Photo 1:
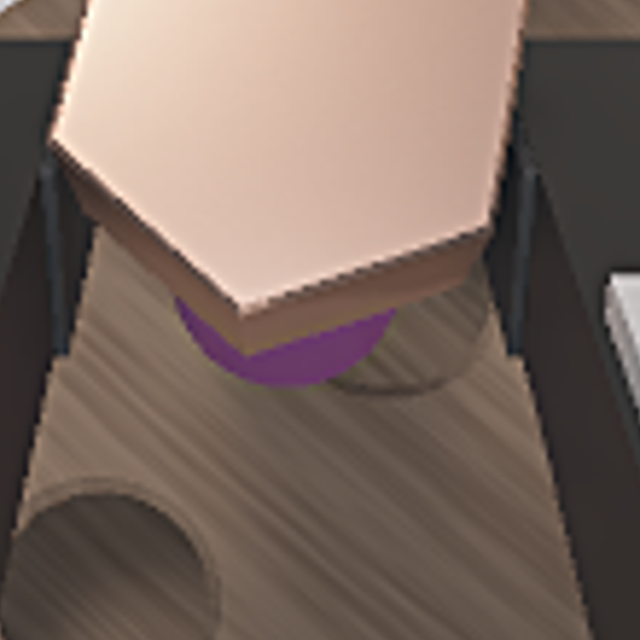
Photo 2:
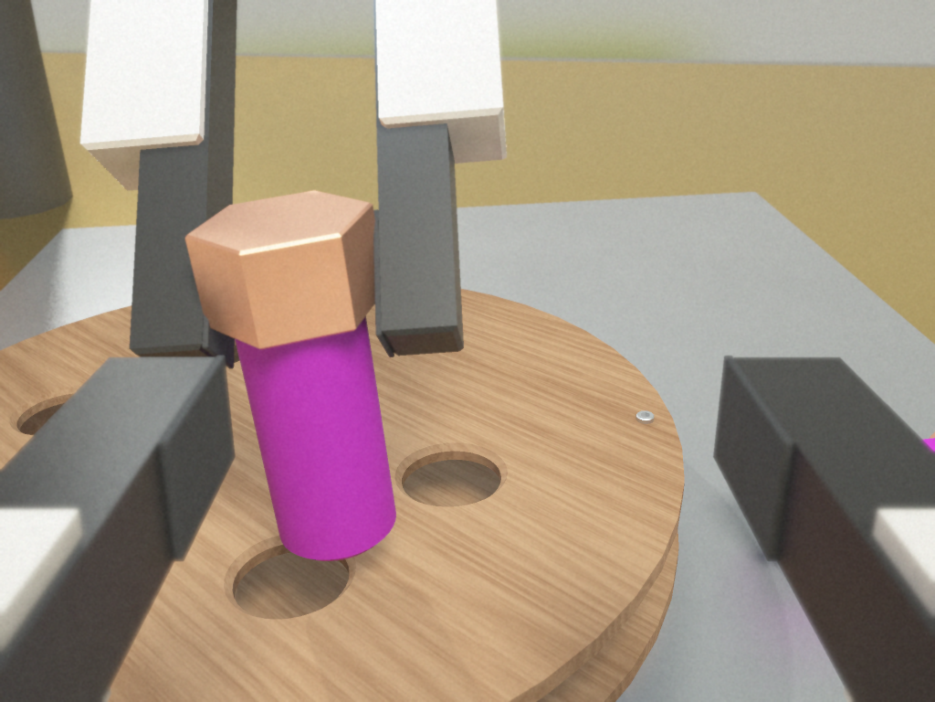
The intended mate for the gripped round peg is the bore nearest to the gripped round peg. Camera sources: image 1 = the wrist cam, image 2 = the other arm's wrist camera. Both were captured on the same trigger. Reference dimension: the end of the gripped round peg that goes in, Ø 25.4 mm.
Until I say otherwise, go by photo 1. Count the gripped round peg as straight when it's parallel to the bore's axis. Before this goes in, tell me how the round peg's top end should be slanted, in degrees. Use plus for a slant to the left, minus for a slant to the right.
+3°
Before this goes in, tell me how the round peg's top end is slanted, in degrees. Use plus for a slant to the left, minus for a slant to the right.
-3°
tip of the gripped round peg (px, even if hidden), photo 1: x=286, y=277
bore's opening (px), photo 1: x=388, y=279
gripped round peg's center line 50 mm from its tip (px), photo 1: x=290, y=152
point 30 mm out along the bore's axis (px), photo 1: x=393, y=219
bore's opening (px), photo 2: x=290, y=573
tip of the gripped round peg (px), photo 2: x=339, y=529
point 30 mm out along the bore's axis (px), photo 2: x=273, y=459
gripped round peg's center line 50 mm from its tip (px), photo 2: x=300, y=321
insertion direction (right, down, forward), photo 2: [0.03, 0.89, 0.45]
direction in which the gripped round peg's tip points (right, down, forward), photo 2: [0.09, 0.89, 0.45]
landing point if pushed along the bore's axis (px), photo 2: x=344, y=567
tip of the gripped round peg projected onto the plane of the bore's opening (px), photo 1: x=290, y=295
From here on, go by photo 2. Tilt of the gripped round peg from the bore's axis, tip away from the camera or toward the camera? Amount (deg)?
toward, 1°
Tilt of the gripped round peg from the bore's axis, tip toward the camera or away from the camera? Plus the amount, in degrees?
toward, 1°
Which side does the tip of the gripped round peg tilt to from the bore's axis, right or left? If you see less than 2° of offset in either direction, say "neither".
right
